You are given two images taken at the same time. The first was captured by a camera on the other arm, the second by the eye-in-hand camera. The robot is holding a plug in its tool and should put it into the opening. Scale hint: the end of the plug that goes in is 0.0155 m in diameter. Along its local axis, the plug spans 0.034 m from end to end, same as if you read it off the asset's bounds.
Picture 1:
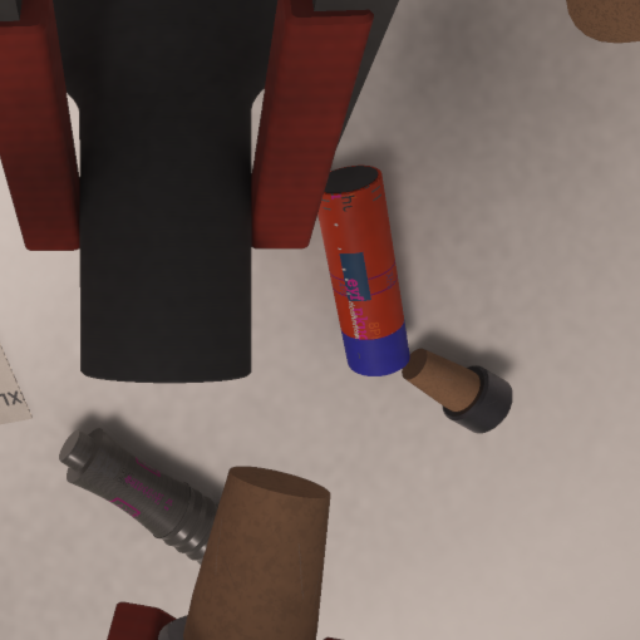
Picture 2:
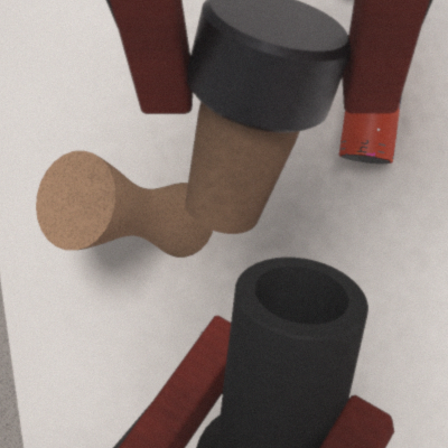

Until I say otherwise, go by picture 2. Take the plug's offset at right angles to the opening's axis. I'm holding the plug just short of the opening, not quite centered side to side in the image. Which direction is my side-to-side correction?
Rightward.
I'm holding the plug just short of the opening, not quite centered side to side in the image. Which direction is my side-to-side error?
Leftward.
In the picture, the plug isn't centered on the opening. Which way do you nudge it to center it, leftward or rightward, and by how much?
Rightward, 14.9 mm
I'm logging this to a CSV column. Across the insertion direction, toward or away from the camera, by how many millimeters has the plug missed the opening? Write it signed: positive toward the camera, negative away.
-2.3
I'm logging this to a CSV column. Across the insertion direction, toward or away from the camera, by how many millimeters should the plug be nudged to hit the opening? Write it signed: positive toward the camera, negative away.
2.3
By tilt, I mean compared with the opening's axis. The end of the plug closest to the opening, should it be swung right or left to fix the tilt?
It should be swung right.
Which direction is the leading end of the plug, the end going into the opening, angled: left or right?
left
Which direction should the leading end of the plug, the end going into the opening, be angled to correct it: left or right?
right
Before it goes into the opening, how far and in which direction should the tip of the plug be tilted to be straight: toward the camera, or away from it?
6° toward the camera
